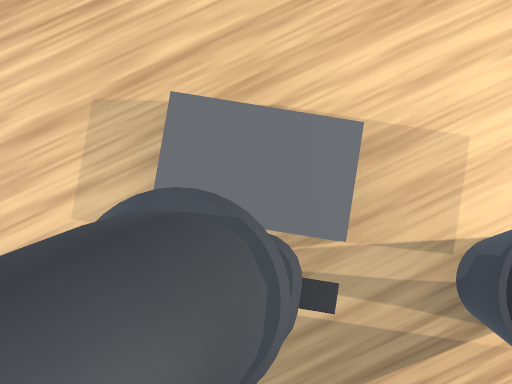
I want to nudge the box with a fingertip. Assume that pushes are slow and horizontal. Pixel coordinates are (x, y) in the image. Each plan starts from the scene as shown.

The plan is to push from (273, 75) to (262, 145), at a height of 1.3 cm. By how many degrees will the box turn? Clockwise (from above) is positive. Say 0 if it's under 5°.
0

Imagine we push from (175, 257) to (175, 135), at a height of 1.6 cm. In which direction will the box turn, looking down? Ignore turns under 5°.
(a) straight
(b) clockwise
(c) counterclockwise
b

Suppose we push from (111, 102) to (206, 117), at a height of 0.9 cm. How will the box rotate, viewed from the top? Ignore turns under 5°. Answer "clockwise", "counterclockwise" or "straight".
clockwise
